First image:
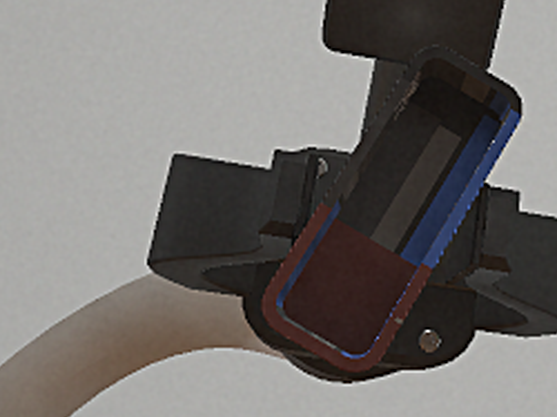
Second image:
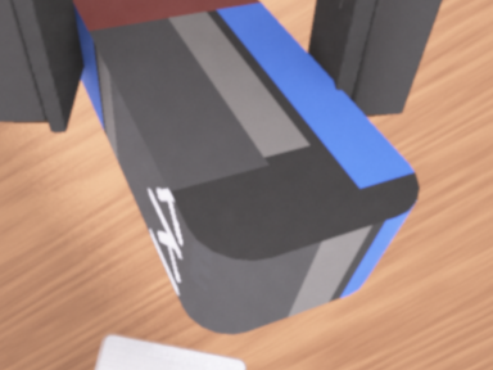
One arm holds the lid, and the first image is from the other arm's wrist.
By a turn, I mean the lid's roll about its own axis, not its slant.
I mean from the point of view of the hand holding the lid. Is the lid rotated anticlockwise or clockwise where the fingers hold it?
Anticlockwise

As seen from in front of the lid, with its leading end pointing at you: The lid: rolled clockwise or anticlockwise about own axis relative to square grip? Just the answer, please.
Clockwise

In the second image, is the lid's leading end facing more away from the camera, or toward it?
Away

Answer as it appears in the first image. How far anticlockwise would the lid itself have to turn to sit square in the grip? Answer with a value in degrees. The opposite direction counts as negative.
22

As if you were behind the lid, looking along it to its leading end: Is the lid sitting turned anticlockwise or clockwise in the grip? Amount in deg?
22° anticlockwise
